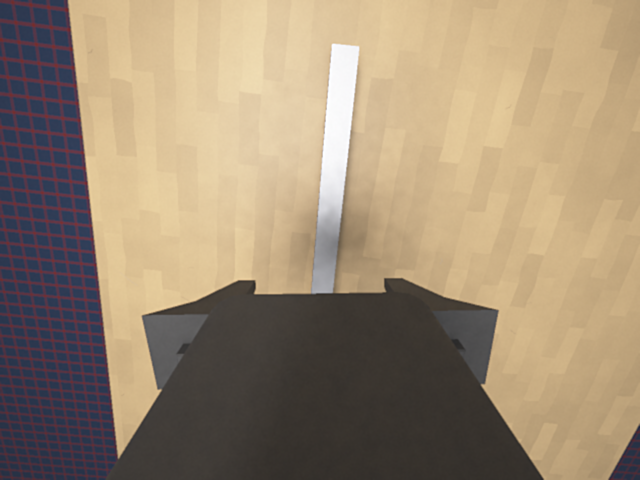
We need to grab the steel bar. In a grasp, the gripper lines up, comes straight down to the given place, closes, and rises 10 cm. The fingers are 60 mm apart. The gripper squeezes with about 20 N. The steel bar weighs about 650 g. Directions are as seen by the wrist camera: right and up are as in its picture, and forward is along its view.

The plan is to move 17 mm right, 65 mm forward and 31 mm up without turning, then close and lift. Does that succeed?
No

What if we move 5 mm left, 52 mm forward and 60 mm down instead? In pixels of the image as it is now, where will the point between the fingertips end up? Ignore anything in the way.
(312, 366)

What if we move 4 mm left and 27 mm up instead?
(312, 224)

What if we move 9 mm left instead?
(301, 282)

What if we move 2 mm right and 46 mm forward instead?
(323, 272)
